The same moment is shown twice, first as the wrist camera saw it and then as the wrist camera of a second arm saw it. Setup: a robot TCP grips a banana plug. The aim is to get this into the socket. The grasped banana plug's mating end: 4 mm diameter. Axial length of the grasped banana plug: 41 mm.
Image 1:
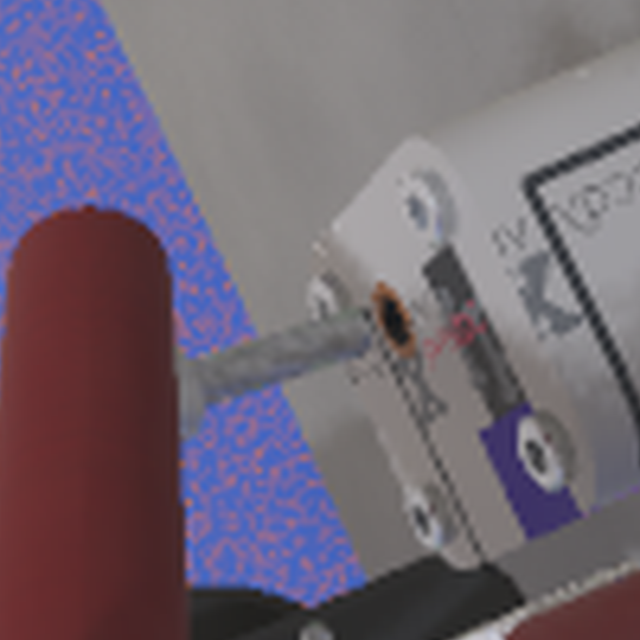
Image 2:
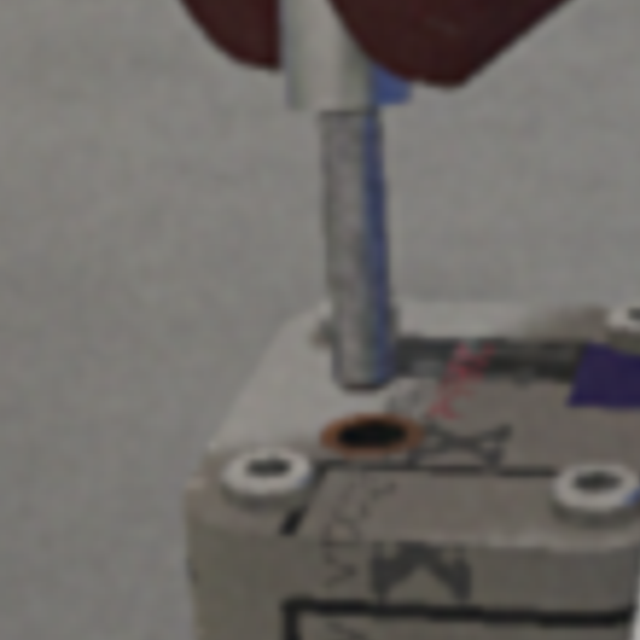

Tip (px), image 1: [362, 329]
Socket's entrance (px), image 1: [394, 320]
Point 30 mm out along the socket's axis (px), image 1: [65, 462]
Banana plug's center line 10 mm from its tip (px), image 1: [261, 362]
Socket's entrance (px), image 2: [371, 435]
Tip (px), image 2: [364, 388]
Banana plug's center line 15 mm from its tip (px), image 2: [351, 151]
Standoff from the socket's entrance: 3.0 mm
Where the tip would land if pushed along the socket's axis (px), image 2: [367, 432]
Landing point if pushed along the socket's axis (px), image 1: [393, 315]

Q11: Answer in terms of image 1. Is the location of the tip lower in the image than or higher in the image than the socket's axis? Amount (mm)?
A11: 0.4 mm higher

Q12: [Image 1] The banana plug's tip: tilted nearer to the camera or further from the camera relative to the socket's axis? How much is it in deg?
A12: 11 degrees further

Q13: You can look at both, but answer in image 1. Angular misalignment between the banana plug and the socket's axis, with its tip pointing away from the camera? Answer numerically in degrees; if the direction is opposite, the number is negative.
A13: 11

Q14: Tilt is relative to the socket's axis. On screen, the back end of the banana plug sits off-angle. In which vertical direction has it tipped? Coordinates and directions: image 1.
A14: Up
